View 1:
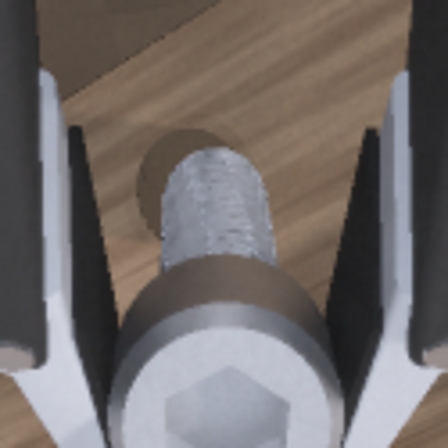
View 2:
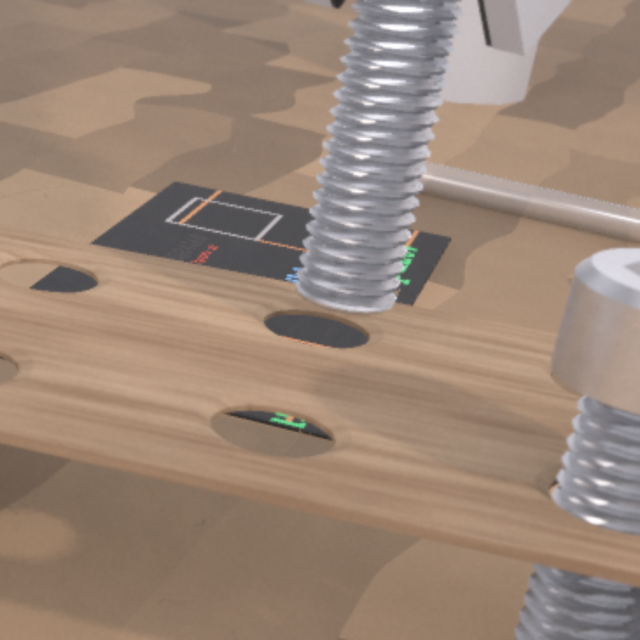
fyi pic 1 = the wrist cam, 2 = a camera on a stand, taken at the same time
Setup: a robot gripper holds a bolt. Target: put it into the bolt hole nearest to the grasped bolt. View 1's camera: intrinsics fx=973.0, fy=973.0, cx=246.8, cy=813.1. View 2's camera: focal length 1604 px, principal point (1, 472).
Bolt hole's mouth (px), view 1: (191, 195)
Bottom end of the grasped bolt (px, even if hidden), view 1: (215, 206)
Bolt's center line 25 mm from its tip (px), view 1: (218, 273)
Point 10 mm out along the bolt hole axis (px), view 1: (191, 219)
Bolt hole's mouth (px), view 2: (317, 323)
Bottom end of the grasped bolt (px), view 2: (343, 298)
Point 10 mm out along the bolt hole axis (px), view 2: (329, 263)
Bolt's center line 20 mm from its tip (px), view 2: (371, 173)
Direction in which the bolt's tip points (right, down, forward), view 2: [-0.12, 0.89, 0.43]
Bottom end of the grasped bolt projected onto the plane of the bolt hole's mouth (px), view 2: (337, 330)
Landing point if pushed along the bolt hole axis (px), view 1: (215, 193)

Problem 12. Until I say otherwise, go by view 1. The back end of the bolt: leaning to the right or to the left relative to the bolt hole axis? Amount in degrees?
Right, 0.7°

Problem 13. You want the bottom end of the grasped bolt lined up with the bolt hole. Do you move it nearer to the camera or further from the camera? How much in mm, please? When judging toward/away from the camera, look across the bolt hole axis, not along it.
0 mm

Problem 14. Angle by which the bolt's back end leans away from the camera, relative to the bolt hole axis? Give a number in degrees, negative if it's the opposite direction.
-0.6
